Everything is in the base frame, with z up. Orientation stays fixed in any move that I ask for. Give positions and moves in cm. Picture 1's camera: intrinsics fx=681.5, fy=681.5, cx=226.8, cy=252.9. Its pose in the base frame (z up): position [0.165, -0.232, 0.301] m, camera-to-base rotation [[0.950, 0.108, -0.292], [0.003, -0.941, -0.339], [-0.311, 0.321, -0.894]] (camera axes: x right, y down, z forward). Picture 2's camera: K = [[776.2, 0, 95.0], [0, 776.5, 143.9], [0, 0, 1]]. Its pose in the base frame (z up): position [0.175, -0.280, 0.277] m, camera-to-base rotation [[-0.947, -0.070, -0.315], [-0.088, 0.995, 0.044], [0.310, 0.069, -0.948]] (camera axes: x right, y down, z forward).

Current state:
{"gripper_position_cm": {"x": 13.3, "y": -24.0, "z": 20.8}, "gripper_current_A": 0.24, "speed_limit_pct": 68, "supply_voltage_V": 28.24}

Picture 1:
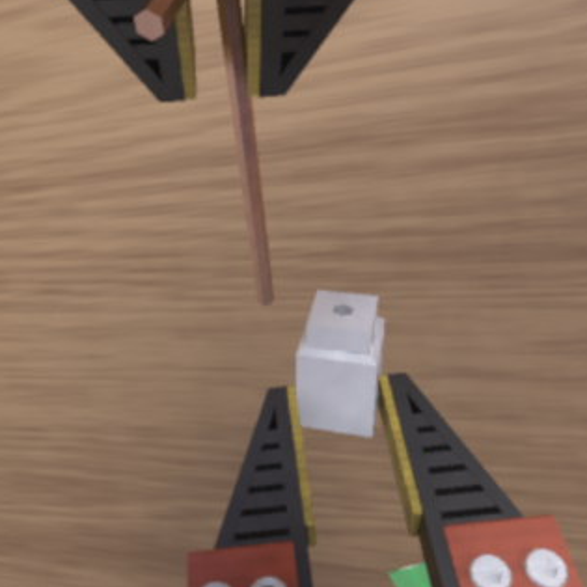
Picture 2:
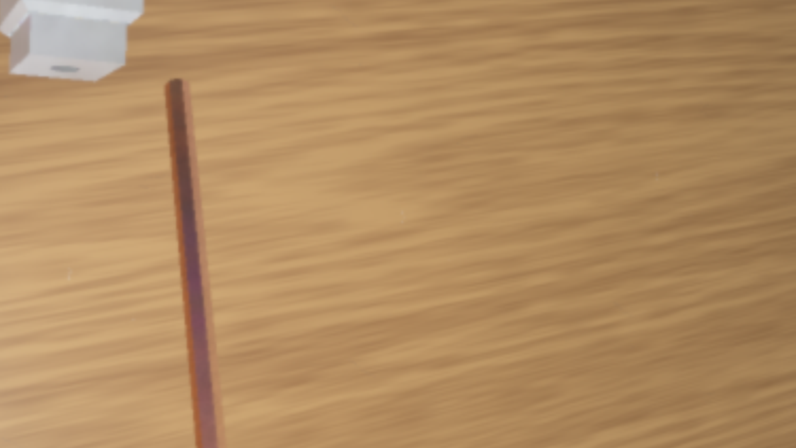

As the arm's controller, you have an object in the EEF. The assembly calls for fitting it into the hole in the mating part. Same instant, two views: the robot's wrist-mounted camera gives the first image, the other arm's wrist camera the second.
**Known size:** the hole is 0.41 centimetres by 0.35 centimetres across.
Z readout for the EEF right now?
20.8 cm

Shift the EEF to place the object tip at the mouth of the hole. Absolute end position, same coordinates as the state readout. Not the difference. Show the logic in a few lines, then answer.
Now at {"x": 13.3, "y": -24.0, "z": 20.8}
Move by {"x": 1.5, "y": 0.0, "z": -0.1}
x: 13.3 + 1.5 = 14.8
y: -24.0 + 0.0 = -24.0
z: 20.8 - 0.1 = 20.7
Answer: {"x": 14.8, "y": -24.0, "z": 20.7}

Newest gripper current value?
0.24 A
